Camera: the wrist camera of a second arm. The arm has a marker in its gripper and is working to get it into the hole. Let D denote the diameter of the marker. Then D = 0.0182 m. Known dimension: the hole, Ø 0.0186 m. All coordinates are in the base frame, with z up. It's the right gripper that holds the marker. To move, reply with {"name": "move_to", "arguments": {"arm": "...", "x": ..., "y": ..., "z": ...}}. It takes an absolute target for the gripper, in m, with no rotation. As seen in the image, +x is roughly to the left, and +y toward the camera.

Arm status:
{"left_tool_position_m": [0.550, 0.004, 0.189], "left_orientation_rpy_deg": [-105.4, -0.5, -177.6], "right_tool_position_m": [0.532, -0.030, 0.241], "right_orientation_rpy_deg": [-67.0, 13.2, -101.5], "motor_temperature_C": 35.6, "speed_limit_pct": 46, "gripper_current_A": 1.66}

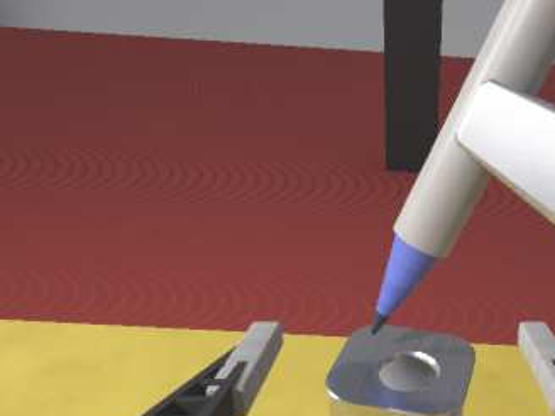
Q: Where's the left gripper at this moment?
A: [0.550, 0.004, 0.189]

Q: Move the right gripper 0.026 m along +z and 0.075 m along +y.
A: {"name": "move_to", "arguments": {"arm": "right", "x": 0.532, "y": 0.045, "z": 0.267}}
